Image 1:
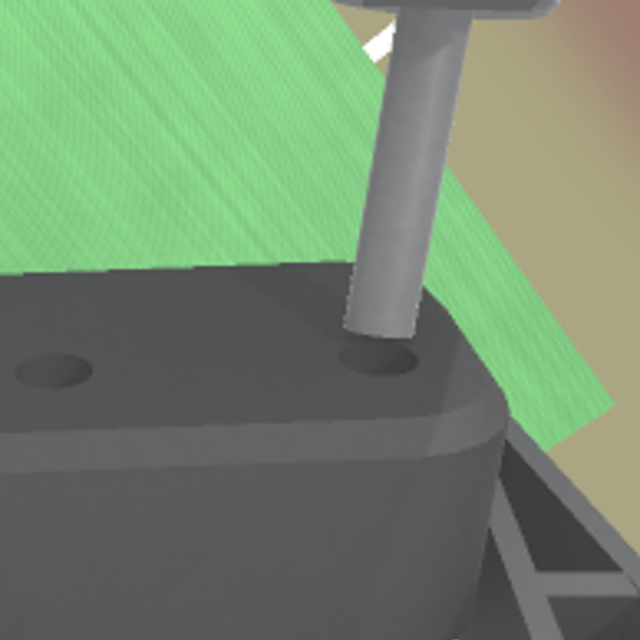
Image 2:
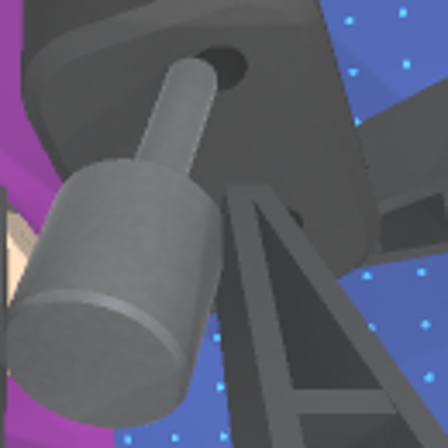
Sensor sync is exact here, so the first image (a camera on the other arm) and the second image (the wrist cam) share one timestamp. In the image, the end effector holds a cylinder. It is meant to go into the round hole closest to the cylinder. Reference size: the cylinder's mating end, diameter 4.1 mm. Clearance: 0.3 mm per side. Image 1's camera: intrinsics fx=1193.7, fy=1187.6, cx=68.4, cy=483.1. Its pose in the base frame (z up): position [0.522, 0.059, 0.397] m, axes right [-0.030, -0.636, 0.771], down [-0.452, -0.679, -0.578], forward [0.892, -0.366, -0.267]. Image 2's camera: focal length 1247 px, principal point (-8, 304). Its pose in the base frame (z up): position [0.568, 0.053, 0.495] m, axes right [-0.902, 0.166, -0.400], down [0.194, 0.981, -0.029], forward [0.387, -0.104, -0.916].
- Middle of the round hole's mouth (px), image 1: (378, 358)
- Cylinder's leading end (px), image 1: (377, 331)
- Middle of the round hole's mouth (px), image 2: (218, 69)
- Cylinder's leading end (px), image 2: (192, 79)
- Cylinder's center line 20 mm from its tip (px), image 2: (134, 242)
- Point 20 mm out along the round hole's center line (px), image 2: (247, 244)
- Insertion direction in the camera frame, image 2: [0.02, -0.74, 0.67]
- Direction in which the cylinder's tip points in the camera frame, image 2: [0.31, -0.69, 0.66]
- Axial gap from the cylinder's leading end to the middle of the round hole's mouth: 0.7 mm
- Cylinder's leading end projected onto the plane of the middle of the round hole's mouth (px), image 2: (191, 73)
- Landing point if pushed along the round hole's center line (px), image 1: (376, 342)

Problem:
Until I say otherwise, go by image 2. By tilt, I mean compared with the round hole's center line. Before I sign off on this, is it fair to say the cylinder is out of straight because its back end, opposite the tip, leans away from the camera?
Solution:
No

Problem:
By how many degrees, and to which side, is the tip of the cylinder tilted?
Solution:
15.8° to the right

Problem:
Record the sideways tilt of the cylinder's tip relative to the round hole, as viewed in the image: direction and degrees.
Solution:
Right, 15.8°
